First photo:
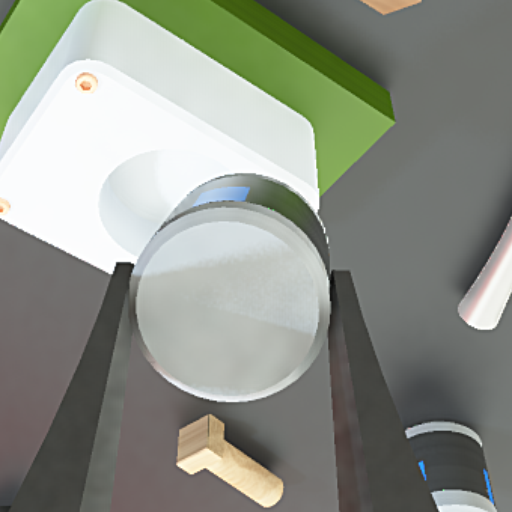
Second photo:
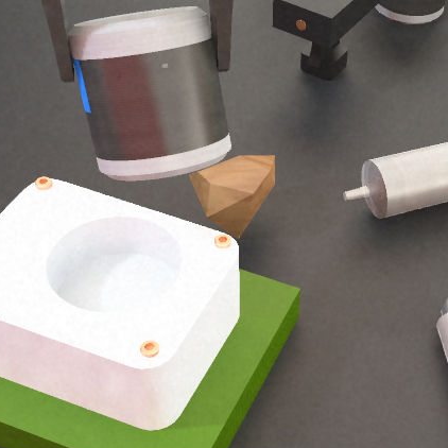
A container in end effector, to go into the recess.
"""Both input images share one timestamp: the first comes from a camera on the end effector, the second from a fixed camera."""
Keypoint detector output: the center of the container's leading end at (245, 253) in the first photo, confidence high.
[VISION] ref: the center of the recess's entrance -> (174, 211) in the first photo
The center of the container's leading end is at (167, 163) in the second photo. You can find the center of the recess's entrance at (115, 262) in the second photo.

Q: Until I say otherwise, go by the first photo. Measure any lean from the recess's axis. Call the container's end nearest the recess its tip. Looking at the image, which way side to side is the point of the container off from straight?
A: Right
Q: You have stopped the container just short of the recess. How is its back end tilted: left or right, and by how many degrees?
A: Left, 6°
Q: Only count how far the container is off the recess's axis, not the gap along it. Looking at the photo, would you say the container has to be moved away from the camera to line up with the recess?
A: Yes
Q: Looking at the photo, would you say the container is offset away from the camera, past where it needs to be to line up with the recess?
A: No
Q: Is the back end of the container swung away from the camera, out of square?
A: No
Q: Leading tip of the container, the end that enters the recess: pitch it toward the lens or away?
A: Toward the lens
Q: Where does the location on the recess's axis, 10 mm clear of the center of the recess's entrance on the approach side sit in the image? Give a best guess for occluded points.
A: (171, 238)
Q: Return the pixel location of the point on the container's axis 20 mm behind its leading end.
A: (236, 279)
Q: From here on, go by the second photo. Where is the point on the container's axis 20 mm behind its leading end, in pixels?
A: (152, 90)
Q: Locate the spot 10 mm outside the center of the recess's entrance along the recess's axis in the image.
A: (111, 236)
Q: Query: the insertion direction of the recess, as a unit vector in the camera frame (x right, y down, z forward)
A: [-0.09, 0.70, 0.71]
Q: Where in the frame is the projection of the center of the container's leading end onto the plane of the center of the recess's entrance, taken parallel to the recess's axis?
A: (173, 230)
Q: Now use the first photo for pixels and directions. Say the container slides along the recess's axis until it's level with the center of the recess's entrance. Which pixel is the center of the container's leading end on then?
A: (246, 180)
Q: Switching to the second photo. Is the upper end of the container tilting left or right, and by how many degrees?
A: Left, 6 degrees
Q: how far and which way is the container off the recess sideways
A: 17 mm right
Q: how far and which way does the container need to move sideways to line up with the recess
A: 17 mm left
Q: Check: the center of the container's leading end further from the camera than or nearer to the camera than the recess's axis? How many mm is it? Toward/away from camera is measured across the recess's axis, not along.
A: 10 mm further
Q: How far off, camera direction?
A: 10 mm too far from the camera.
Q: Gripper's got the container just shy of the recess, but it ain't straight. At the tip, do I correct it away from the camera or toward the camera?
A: Away
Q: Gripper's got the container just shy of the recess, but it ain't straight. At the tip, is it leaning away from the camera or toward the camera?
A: Toward
